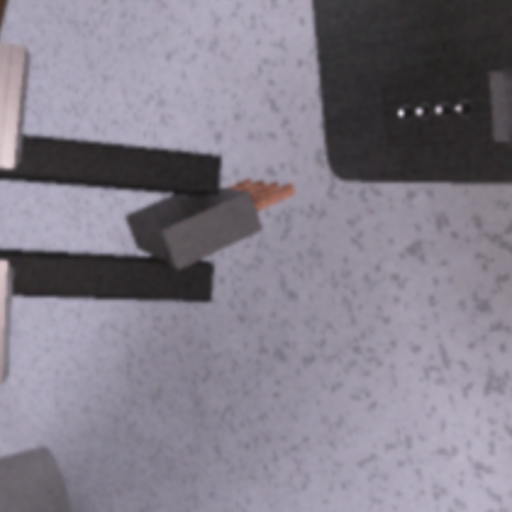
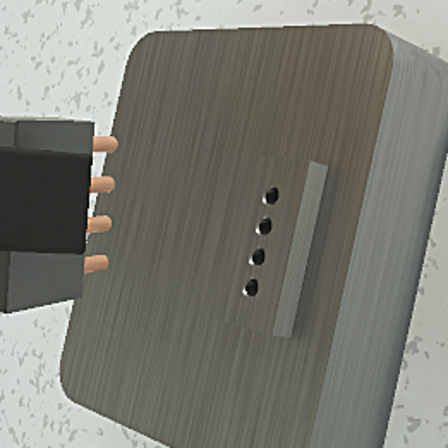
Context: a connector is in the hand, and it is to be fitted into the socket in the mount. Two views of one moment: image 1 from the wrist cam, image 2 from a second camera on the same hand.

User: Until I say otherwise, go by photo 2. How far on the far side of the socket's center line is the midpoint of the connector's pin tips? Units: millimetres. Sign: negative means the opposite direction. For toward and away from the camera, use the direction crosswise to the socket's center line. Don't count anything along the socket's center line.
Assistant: -10.3

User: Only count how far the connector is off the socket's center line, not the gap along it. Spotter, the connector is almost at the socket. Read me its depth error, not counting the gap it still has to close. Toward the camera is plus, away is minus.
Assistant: +10.3 mm

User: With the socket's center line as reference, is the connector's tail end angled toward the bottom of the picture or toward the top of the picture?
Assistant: Down

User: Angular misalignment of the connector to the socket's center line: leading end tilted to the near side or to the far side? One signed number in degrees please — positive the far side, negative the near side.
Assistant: 17

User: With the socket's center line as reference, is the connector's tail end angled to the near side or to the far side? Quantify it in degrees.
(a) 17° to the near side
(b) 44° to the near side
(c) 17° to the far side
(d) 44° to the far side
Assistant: a
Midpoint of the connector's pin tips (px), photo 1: (270, 186)
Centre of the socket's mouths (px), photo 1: (434, 111)
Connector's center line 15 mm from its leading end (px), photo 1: (187, 223)
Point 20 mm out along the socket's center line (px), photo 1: (361, 115)
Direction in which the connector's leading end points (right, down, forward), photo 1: [0.86, -0.41, 0.31]
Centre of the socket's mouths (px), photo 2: (260, 241)
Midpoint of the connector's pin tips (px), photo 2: (106, 203)
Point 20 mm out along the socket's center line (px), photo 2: (172, 220)
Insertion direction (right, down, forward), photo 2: [0.76, 0.18, 0.62]
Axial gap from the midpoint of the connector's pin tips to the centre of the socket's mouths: 41.3 mm
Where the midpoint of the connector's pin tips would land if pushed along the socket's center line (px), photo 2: (309, 253)
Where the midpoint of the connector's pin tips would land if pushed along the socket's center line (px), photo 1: (436, 163)

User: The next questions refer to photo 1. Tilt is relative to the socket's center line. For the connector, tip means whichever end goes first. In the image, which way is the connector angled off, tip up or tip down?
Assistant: Tip up

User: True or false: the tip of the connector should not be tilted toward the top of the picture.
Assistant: True
